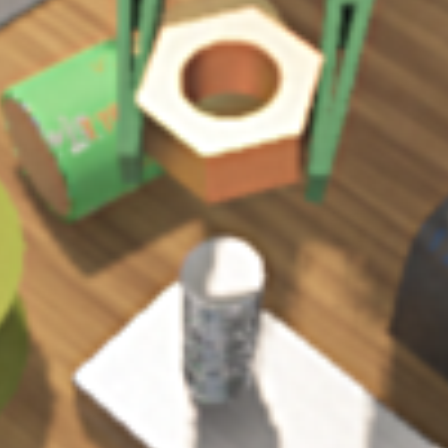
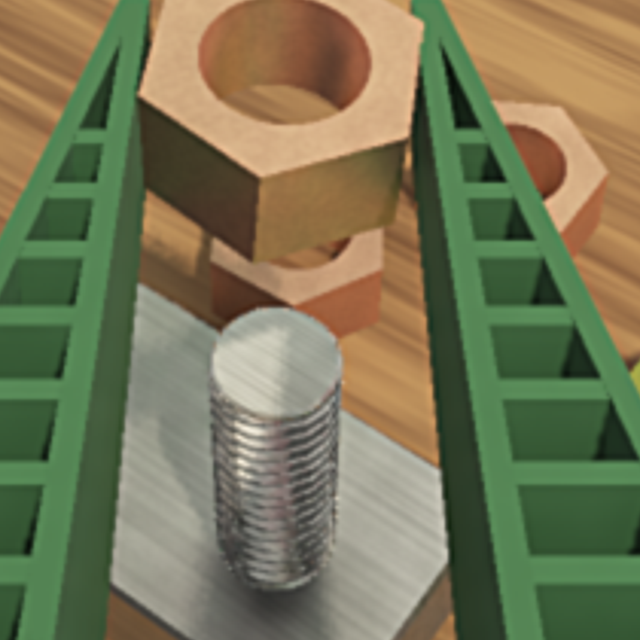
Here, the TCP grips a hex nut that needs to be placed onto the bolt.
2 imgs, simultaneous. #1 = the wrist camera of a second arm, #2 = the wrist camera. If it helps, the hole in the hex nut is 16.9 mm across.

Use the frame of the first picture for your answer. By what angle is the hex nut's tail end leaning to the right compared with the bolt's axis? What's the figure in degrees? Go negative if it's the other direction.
-3

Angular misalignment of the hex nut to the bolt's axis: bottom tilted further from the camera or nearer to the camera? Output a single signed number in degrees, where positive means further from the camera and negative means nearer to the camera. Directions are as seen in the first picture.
-1

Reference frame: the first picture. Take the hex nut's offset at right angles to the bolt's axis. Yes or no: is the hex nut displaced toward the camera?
No
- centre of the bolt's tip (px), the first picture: (221, 272)
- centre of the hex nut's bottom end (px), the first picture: (231, 132)
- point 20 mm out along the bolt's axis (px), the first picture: (225, 214)
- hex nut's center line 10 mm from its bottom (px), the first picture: (230, 93)
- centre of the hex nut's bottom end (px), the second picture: (276, 147)
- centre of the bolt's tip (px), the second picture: (275, 359)
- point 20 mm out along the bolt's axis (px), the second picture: (275, 253)
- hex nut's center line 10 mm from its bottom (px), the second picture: (282, 82)
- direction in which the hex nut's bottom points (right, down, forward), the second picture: [-0.06, 0.73, 0.68]
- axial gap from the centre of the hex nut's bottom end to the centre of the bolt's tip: 41 mm
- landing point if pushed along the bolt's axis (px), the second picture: (276, 378)
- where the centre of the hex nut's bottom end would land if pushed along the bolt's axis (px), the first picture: (222, 260)
